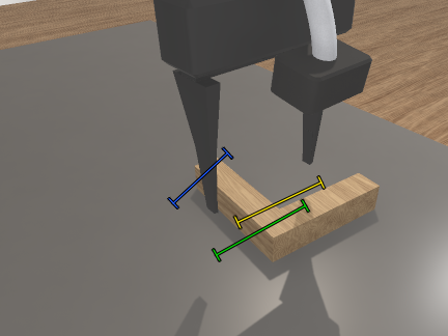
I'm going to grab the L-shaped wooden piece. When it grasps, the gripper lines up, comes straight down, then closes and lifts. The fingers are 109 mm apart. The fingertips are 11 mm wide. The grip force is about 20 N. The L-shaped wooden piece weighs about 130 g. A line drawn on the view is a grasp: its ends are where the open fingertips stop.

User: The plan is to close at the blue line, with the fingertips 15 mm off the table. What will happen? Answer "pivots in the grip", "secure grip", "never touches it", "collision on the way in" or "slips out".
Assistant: slips out
